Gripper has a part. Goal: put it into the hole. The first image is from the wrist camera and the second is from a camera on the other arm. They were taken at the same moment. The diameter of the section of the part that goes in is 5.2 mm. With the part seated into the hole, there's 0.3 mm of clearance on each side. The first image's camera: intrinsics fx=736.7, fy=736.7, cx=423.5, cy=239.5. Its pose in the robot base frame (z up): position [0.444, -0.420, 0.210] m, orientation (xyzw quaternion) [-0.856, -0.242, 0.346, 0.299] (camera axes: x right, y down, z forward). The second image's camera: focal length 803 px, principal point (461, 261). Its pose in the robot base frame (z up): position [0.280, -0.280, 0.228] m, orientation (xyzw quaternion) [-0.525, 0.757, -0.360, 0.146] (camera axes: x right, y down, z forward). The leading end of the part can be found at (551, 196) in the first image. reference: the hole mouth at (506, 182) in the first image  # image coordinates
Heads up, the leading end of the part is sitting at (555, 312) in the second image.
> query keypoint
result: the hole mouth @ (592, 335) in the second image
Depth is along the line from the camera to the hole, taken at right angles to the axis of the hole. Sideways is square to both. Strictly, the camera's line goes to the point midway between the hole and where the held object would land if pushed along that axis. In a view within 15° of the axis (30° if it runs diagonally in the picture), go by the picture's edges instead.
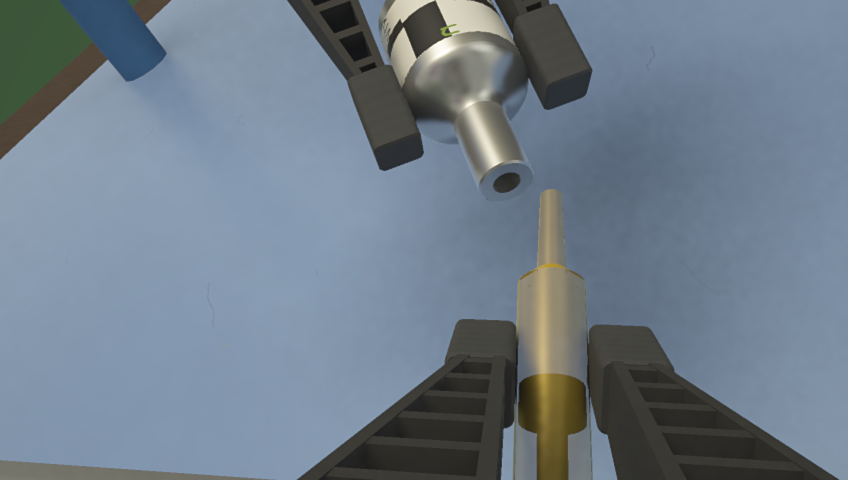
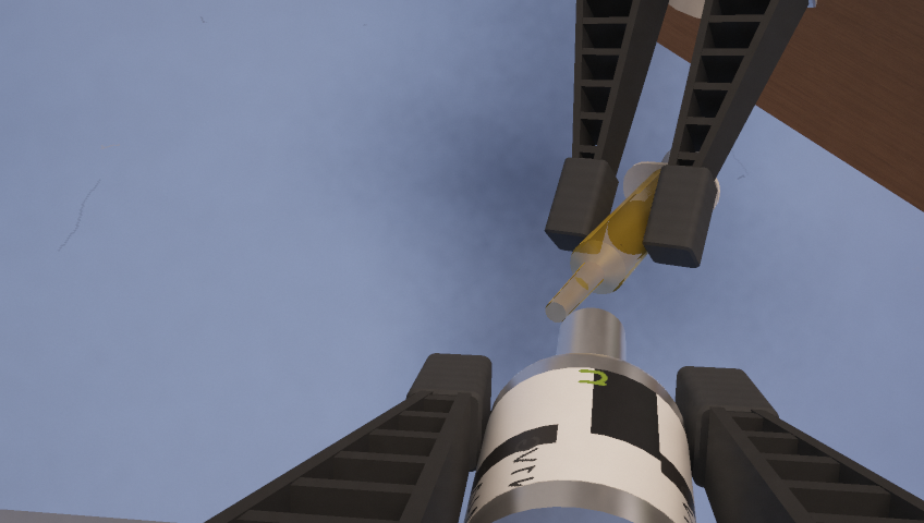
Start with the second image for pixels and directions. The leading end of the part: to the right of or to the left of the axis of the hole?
Left
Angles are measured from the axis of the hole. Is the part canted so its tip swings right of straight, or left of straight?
Left
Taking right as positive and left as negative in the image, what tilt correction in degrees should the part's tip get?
20°
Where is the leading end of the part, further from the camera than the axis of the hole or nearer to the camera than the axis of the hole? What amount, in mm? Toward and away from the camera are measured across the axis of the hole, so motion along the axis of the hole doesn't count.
0 mm
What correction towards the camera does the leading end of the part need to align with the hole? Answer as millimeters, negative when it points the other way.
0
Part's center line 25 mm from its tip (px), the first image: (551, 309)
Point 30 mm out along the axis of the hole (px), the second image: (597, 257)
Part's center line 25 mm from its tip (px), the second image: (606, 258)
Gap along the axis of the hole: 7 mm
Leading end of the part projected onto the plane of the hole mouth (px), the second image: (552, 331)
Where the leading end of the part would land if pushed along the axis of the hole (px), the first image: (539, 172)
